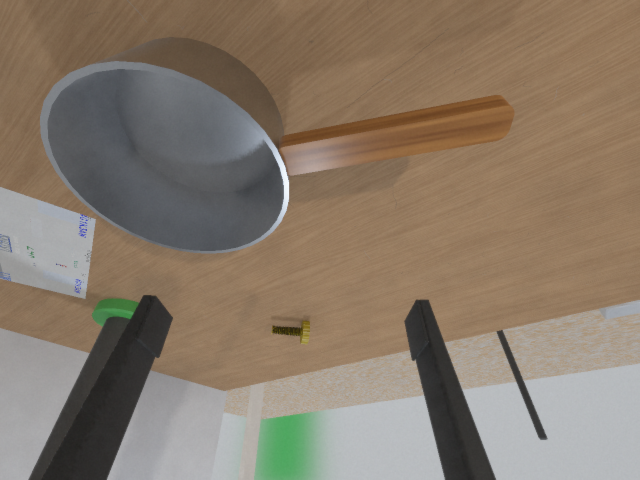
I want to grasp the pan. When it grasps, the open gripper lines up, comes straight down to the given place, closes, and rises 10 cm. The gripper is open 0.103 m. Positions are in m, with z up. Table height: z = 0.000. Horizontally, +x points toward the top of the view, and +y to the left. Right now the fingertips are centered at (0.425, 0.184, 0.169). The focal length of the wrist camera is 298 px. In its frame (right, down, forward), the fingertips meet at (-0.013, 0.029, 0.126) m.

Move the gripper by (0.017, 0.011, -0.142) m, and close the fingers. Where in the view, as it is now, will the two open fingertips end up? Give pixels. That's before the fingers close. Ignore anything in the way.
(209, 106) and (359, 111)

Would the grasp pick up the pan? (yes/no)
no

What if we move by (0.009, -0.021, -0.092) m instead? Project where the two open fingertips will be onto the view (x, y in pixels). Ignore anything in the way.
(246, 160) and (417, 164)

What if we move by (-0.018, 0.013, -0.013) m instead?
(161, 300) and (369, 303)

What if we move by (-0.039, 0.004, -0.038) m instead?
(205, 281) and (376, 283)

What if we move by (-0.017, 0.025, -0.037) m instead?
(155, 261) and (344, 264)
